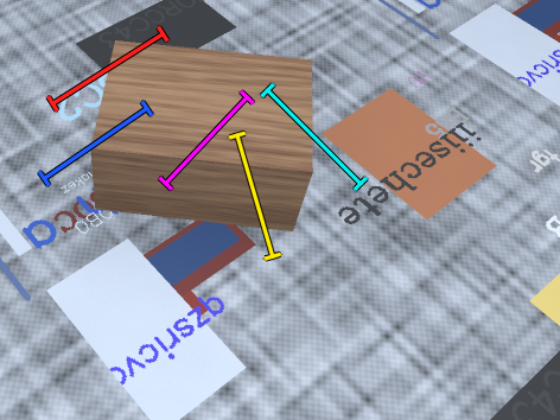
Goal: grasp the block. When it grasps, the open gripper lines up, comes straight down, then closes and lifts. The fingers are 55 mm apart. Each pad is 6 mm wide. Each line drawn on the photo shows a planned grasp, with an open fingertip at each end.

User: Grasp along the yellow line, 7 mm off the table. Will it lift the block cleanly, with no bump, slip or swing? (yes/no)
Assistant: no
